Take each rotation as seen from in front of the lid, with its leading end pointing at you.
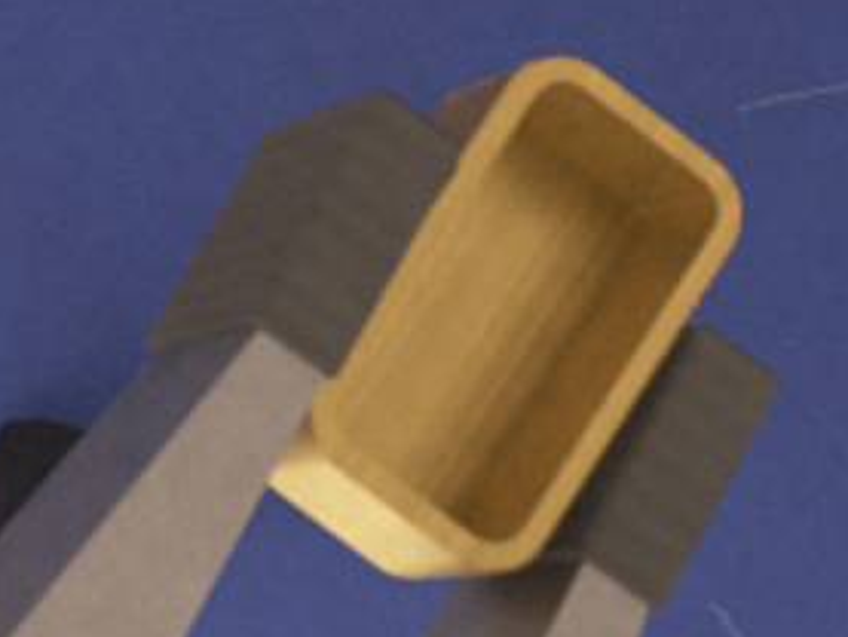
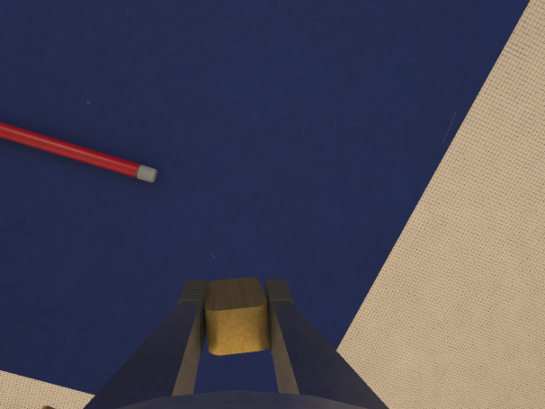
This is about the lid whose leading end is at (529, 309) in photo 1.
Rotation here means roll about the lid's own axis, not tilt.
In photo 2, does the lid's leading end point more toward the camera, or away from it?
Away
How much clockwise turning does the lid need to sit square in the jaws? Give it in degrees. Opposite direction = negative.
-3
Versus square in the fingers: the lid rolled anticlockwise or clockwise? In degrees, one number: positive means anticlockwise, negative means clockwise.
-3
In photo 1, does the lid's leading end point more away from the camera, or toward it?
Toward
